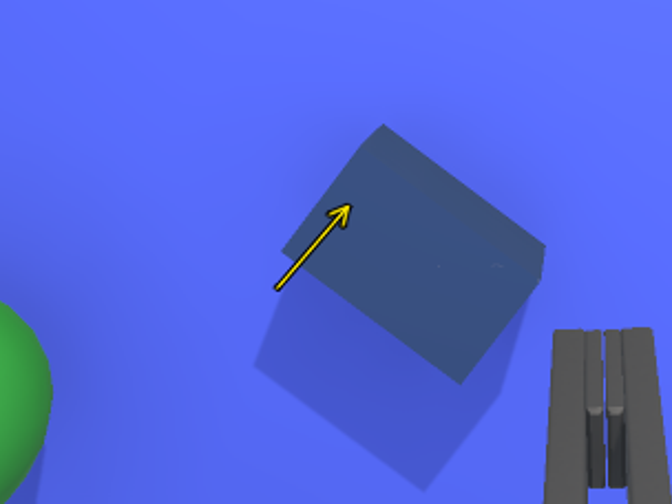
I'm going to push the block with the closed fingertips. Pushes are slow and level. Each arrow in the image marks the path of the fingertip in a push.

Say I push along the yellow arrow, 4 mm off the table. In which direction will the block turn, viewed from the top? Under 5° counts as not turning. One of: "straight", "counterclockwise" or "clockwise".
clockwise
